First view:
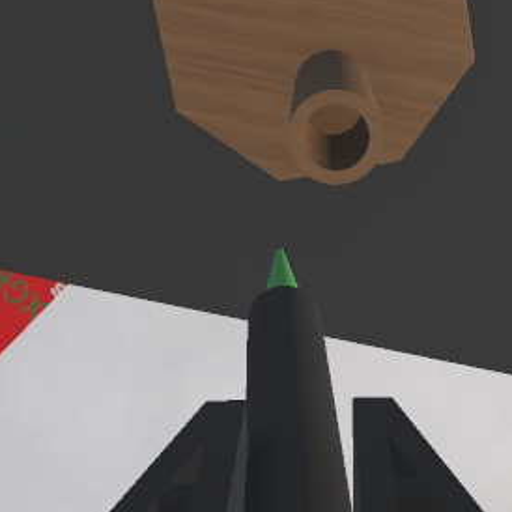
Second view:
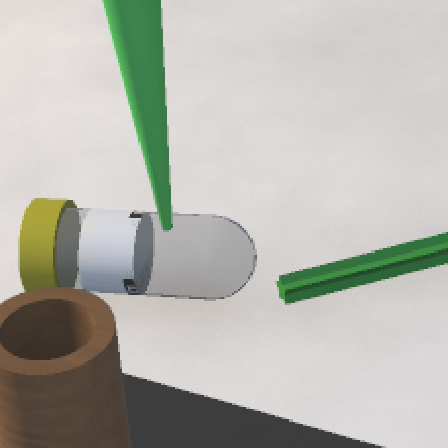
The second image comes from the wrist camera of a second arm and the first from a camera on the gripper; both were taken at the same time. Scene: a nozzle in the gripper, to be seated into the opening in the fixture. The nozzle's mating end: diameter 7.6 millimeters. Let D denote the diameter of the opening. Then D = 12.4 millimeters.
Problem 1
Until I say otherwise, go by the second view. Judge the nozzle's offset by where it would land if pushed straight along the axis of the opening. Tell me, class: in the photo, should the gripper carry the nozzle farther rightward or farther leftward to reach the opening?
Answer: It should carry it farther leftward.
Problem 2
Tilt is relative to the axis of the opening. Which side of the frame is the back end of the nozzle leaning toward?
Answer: Left
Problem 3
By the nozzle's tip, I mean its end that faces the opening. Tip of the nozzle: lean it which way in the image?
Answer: Left
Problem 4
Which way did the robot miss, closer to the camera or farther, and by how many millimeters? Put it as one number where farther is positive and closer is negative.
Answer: +16 mm
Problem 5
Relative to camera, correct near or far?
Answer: Near
